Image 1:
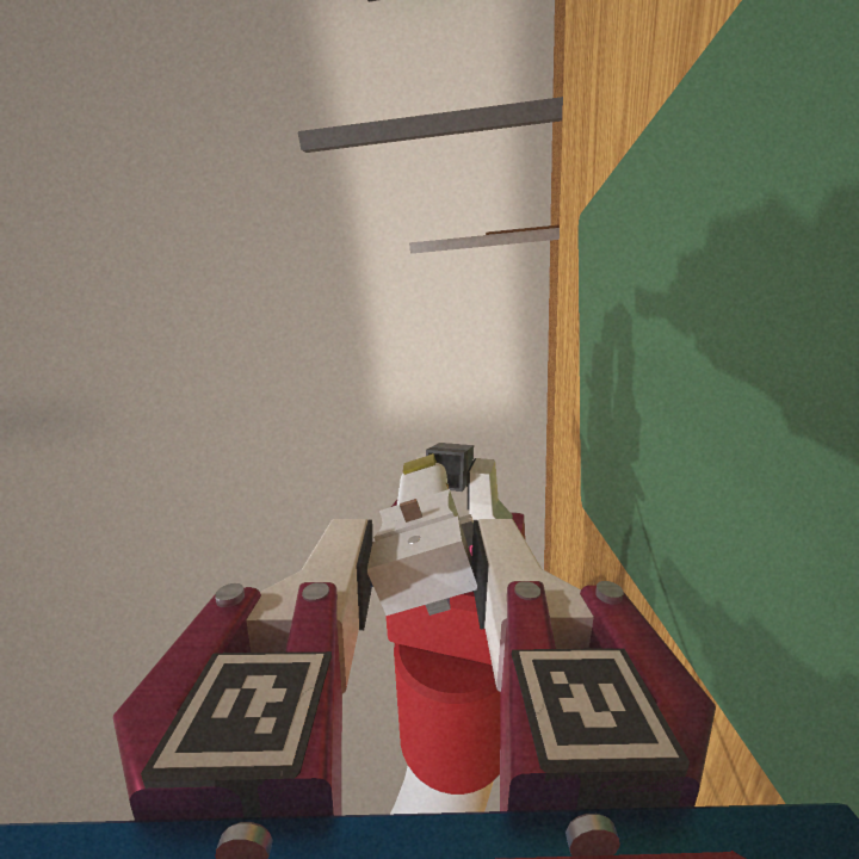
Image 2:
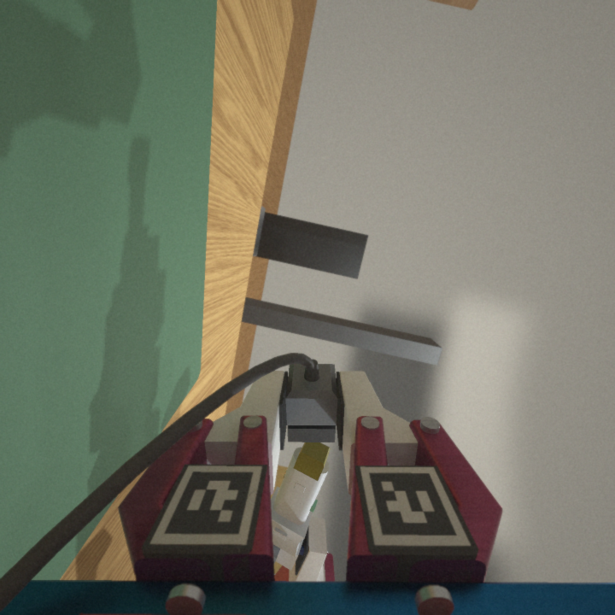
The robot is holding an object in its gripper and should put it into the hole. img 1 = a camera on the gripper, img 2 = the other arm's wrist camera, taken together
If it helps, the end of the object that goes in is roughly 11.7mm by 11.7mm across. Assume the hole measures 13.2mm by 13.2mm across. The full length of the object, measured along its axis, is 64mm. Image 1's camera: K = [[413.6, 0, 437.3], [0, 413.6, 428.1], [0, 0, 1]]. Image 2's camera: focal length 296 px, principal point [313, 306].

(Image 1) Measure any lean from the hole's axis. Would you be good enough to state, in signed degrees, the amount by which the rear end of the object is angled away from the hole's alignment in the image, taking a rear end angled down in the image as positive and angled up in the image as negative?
+11°

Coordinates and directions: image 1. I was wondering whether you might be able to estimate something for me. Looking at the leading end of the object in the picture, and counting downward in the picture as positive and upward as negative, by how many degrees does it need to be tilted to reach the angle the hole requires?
+11°

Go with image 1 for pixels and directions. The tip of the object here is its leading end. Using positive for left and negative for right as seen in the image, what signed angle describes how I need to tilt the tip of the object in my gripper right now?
-17°

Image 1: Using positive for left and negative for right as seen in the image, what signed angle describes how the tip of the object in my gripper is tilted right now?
17°

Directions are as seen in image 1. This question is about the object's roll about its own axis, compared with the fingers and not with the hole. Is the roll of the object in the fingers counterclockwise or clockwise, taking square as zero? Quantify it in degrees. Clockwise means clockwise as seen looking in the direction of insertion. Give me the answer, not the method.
counterclockwise, 19°

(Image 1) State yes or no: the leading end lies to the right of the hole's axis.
no

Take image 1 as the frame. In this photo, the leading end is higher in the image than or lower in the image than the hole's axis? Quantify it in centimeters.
higher, 0.5 cm

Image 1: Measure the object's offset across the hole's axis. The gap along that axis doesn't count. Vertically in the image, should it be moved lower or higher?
Lower

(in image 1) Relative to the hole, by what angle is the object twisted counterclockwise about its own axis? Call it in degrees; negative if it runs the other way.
19

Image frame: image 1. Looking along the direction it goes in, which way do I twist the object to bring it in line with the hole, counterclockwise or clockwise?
Twist it 19° clockwise.

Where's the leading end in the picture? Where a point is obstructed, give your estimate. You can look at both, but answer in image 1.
[423, 470]

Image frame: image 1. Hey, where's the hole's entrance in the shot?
[443, 470]

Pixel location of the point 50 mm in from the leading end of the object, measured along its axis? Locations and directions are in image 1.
[423, 544]

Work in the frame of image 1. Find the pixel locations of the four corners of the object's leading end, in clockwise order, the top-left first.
[406, 462], [432, 454], [440, 478], [414, 486]

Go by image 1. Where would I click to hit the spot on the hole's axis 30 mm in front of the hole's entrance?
[422, 487]

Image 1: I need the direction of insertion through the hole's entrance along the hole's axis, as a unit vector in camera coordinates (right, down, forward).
[0.28, -0.11, 0.96]

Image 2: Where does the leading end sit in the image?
[315, 449]

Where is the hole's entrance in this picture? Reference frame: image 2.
[311, 422]

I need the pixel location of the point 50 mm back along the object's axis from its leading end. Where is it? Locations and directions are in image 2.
[283, 525]

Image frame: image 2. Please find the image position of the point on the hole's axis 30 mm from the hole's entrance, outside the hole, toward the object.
[311, 469]

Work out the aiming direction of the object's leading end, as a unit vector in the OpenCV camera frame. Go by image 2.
[0.32, -0.90, -0.31]

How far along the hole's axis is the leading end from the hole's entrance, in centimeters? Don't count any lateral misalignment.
2.3 cm

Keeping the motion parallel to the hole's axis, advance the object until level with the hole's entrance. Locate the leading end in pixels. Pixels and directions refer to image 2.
[316, 413]

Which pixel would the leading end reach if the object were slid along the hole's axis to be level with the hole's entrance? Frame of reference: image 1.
[439, 459]
